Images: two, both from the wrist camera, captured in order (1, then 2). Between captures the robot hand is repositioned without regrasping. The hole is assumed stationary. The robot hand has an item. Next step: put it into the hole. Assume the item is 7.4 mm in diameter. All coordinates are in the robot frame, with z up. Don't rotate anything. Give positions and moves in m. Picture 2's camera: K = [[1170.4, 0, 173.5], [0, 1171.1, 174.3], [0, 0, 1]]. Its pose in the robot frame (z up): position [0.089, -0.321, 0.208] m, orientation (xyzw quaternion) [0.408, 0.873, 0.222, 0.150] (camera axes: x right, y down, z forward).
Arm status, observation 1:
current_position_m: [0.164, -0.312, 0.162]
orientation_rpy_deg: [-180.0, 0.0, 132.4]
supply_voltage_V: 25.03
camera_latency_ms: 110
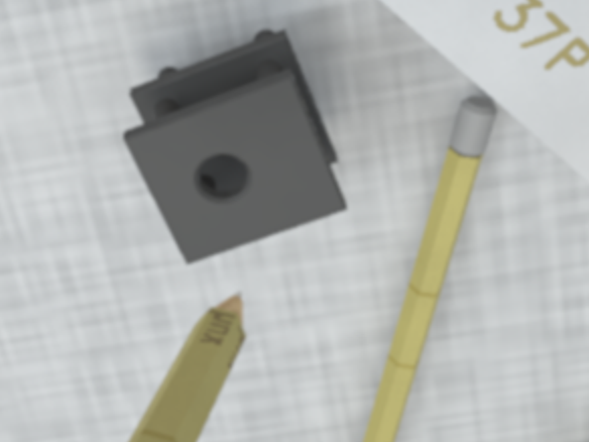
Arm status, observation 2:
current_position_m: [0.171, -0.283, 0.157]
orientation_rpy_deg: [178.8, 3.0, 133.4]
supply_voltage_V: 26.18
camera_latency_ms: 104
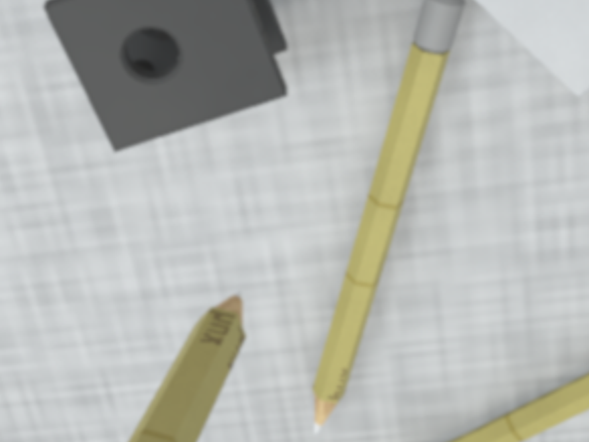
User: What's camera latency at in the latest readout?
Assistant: 104 ms

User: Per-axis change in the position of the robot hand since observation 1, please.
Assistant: [0.007, 0.029, -0.005]
